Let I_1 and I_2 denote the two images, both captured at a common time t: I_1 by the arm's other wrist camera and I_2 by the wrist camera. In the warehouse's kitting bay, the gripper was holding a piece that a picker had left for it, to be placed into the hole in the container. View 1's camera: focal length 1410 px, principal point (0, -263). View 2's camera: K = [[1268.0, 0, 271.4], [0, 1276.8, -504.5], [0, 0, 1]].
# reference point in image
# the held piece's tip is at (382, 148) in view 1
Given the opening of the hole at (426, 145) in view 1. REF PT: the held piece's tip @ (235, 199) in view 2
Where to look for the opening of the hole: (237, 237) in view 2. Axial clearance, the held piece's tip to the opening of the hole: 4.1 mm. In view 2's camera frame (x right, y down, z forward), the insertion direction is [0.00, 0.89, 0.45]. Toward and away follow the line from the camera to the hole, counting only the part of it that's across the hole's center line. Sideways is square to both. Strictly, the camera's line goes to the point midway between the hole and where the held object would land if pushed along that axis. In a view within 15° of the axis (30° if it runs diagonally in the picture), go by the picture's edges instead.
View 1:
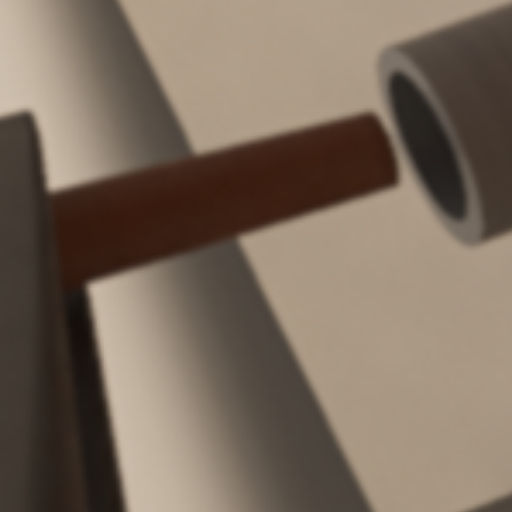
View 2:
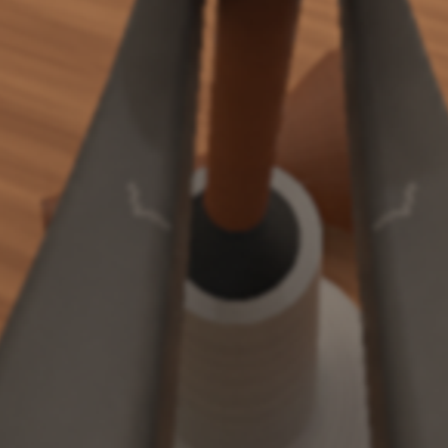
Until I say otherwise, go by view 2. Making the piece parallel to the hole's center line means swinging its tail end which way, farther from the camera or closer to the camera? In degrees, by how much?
0 deg

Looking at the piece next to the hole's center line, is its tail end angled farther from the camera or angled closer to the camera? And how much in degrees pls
0 deg

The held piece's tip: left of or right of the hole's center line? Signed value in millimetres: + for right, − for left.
-0.2

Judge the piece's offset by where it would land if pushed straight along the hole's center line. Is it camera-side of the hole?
No.

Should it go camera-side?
Yes.
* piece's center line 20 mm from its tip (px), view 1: (207, 198)
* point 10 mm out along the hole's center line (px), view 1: (340, 177)
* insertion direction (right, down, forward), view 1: [0.94, -0.31, 0.11]
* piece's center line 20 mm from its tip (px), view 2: (248, 95)
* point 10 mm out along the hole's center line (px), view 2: (236, 187)
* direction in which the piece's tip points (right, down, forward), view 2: [-0.09, 0.89, 0.45]
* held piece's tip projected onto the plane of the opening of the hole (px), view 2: (236, 219)
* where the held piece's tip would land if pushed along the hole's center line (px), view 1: (416, 136)

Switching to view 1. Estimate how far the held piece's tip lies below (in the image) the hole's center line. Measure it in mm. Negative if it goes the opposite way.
-1.2
